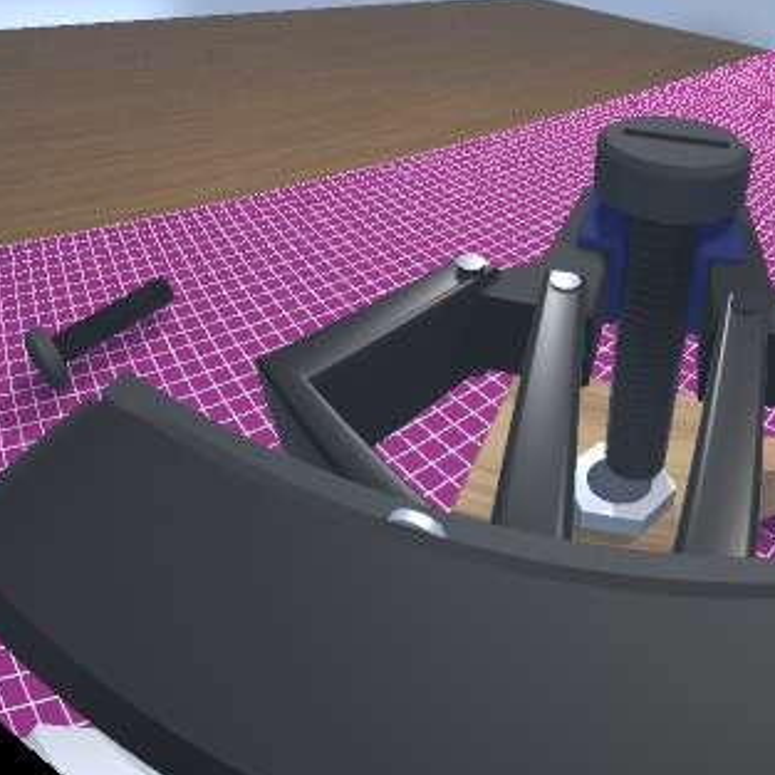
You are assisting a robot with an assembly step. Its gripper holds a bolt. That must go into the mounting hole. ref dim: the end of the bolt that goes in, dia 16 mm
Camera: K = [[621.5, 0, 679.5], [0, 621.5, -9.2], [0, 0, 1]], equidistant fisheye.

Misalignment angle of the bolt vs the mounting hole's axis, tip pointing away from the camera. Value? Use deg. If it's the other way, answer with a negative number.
0

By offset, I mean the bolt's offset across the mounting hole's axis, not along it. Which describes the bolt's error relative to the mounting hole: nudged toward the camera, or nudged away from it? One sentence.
It's nudged away from the camera.

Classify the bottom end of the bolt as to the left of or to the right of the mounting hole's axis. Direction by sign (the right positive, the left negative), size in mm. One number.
+3

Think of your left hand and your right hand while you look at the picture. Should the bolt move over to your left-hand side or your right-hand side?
It should move over to the left-hand side.

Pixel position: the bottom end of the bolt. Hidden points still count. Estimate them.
[634, 460]

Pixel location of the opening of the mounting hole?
[619, 479]

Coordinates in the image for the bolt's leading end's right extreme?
[662, 463]

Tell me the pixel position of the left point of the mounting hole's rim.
[586, 475]

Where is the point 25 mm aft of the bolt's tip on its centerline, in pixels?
[642, 398]

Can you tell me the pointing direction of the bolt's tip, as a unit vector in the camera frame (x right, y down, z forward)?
[-0.12, 0.99, 0.12]

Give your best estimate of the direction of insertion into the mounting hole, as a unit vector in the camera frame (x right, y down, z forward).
[-0.12, 0.99, 0.12]

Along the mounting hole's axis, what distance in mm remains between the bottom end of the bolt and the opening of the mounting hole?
2 mm

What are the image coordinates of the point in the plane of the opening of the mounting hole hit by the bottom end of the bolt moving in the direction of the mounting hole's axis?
[633, 465]
